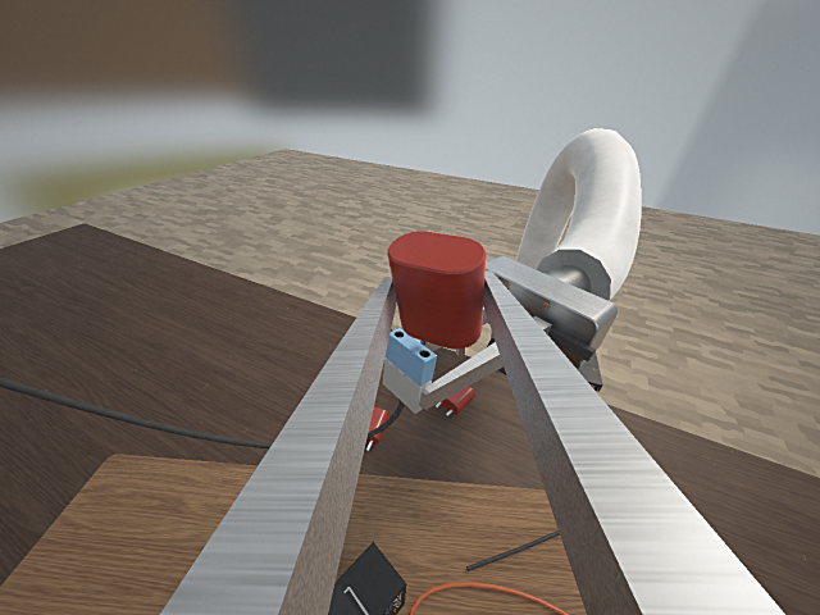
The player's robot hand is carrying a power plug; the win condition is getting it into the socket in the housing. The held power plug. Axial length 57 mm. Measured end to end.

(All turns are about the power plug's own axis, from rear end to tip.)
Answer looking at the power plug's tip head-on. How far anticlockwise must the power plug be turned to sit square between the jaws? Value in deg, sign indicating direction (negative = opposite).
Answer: -25
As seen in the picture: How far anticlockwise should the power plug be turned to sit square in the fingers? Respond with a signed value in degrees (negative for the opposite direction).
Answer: 25
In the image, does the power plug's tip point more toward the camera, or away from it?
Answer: Away
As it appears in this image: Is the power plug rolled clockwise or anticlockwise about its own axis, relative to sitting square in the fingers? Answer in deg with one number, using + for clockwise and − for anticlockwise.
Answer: 25
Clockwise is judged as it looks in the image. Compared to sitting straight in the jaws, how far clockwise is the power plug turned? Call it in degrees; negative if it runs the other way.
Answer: 25
